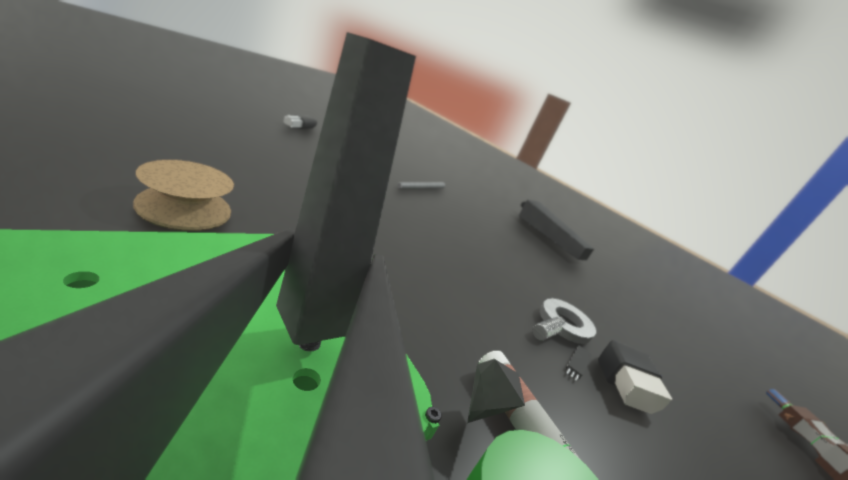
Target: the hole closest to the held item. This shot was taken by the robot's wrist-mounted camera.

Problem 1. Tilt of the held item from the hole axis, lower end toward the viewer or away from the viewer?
toward
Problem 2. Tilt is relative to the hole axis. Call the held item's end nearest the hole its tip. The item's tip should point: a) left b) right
a
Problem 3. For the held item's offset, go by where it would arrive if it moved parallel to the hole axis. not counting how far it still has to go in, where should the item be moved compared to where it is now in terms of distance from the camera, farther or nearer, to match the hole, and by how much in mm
nearer, 13 mm
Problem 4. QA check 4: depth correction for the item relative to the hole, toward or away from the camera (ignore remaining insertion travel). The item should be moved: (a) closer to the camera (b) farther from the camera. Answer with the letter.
a
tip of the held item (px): (309, 344)
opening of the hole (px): (306, 379)
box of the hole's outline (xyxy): [292, 368, 320, 390]
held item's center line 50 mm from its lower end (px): (339, 220)
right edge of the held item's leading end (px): (320, 346)
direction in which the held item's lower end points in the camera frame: [-0.30, 0.87, 0.39]
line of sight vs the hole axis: 40°
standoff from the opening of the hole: 0.002 m
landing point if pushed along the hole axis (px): (308, 348)
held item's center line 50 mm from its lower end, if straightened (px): (346, 226)
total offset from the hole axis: 0.013 m
